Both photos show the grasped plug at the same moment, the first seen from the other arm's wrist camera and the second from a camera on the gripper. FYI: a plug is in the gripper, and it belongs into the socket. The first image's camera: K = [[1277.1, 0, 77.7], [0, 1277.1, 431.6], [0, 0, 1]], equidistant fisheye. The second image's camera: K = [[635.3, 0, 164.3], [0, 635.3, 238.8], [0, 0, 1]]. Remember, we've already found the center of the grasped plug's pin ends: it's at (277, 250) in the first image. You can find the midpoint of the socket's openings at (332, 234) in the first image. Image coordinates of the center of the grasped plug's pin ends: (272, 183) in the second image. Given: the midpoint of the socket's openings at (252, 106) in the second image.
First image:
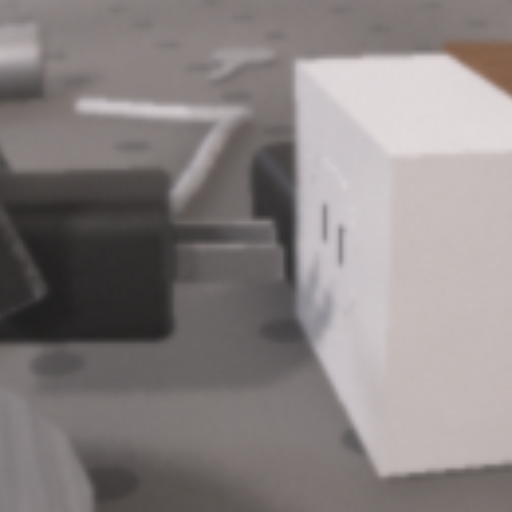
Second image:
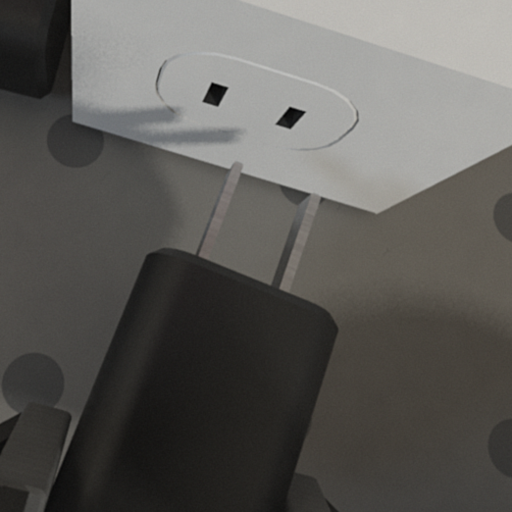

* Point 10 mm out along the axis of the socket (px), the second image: (238, 163)
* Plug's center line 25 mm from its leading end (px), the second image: (218, 333)
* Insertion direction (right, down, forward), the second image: [0.25, -0.94, 0.23]
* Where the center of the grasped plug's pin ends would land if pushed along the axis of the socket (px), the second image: (288, 117)
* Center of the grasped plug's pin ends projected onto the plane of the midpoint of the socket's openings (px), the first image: (341, 245)
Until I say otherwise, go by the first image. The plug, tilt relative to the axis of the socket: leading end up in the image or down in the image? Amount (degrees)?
3° down
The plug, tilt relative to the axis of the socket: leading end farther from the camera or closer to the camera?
Closer
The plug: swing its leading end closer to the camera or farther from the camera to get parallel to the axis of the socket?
Farther
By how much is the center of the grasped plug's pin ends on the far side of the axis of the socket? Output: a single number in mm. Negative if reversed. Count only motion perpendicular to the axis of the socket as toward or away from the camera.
-6
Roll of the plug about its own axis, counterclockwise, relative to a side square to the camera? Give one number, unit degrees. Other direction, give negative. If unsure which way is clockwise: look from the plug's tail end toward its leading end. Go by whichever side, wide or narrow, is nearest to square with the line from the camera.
-19
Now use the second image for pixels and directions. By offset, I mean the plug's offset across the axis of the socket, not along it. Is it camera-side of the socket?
No.
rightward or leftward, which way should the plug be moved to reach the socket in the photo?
leftward
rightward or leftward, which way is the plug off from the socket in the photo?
rightward
